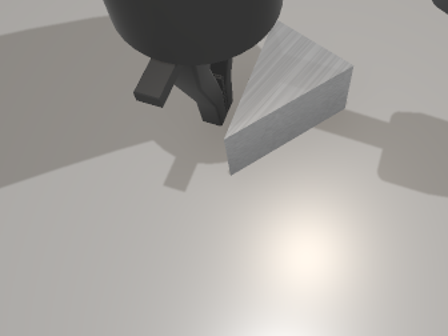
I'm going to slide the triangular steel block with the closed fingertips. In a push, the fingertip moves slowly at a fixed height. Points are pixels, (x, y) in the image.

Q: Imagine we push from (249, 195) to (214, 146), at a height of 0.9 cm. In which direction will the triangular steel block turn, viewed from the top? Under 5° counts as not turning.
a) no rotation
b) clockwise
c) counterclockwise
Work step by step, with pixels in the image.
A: In the image, it goes mostly up.
The center of mass is at (284, 94). Projected to the push's height, it's at (284, 105).
The push's line passes left of the center of mass.
Pushing up, left of the center of mass, turns it clockwise.
Answer: b
